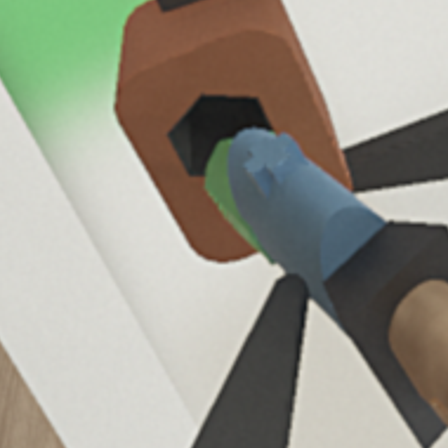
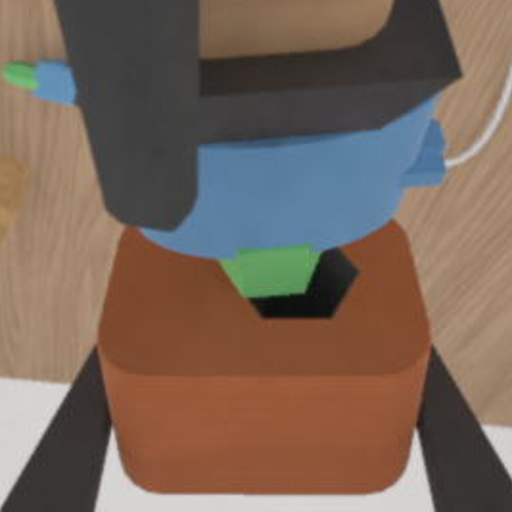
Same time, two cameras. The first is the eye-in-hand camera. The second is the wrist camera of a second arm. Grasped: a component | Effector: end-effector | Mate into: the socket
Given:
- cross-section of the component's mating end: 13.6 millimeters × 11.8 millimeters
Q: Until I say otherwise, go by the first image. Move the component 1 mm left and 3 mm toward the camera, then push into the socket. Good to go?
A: Not yet. Tilt the component's tail end 22° left and 7° away from the camera, pivoting on its leading end. Twist it 5° clockwise, as seen from its tail end. Then make that move, and guide it straight in.
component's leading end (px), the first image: (231, 158)
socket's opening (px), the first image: (223, 136)
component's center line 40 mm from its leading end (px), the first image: (385, 297)
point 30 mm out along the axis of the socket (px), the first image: (236, 281)
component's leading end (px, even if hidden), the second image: (268, 262)
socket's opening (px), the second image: (294, 271)
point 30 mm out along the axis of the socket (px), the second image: (300, 66)
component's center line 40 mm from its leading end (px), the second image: (268, 80)
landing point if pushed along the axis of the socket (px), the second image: (268, 271)
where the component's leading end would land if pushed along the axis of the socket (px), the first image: (230, 153)
